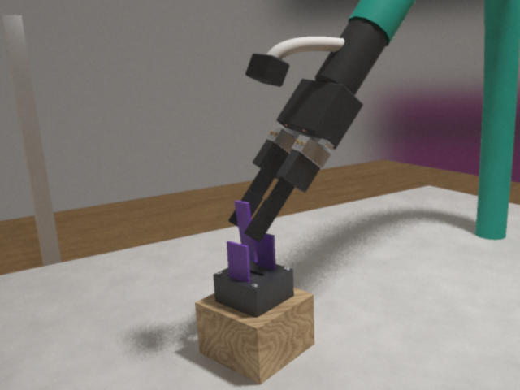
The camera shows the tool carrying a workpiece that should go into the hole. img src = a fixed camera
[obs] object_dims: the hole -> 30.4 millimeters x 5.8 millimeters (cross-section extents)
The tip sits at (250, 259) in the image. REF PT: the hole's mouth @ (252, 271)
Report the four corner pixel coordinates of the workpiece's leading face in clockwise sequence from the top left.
(243, 257), (246, 257), (258, 262), (255, 263)
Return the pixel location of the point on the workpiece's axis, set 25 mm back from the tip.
(246, 237)
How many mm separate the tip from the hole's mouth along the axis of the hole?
13.6 mm
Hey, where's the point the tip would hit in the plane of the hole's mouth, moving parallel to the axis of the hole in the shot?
(251, 271)
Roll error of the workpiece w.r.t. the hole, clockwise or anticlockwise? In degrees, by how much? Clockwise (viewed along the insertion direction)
19° clockwise
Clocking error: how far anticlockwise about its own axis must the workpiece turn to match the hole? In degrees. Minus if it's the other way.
19
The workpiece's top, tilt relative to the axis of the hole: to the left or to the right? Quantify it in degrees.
6° left
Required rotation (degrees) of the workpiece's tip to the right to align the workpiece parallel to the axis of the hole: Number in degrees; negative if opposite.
-6
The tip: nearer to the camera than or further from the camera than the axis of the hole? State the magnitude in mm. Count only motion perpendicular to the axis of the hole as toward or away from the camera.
Hard to tell from this view: somewhere between 7.0 mm nearer and 5.0 mm further. A closer look or another angle would help.
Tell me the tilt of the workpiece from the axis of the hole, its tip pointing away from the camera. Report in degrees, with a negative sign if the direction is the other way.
-5
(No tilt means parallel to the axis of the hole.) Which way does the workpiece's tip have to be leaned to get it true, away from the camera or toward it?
Away
